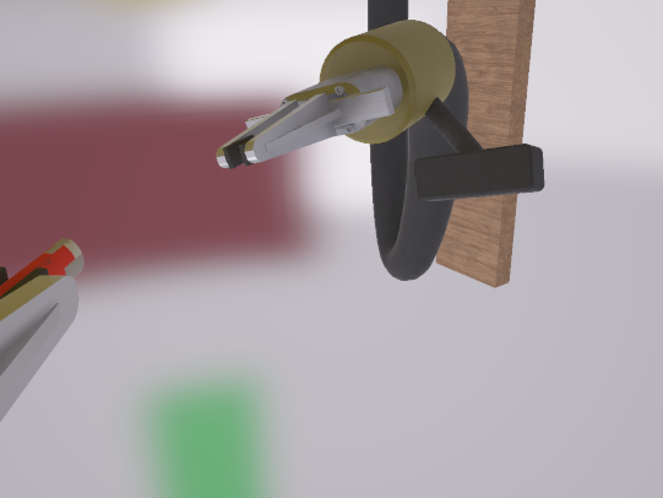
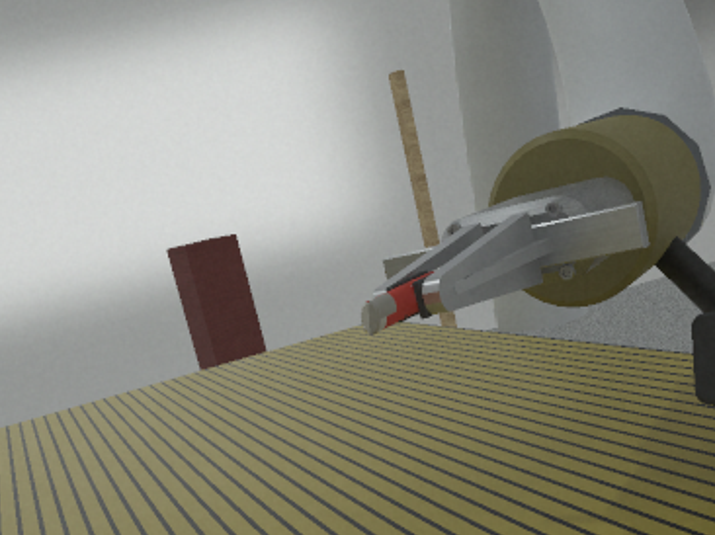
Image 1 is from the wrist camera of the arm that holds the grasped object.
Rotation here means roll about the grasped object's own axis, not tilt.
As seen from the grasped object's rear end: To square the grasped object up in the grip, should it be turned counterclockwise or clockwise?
Clockwise
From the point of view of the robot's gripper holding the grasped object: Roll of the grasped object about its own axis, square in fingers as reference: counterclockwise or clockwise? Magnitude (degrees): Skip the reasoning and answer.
13° counterclockwise
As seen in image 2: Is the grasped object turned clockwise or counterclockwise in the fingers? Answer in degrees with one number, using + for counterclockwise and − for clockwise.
-13
